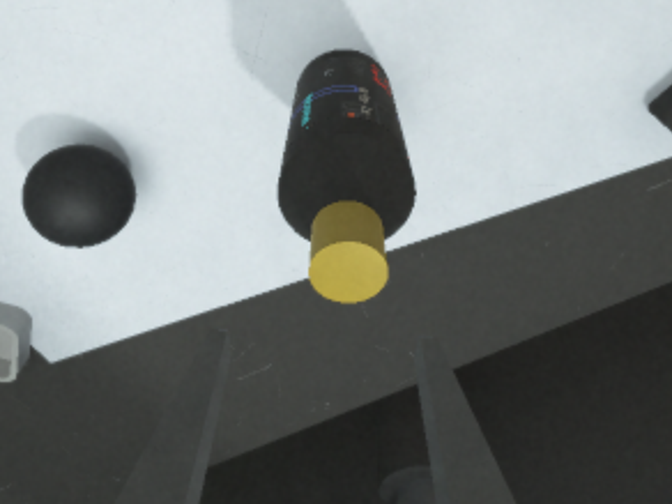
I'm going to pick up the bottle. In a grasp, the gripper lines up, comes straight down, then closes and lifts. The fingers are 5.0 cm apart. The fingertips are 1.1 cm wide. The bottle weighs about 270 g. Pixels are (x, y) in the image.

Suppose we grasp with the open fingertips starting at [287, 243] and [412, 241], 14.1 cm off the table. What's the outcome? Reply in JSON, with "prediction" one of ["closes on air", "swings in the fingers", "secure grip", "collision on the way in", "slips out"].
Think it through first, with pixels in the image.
Way in: clear.
The fingers overlap it by 2.6 cm from their tips.
Width at the pads: 2.7 cm
Once gripped, the pads press on it about 5° from head-on.
Weight: about 270 g
Center of mass: [344, 145], 0.7 cm horizontally from the middle of where it's gripped
The pads can hold that.
Answer: {"prediction": "secure grip"}
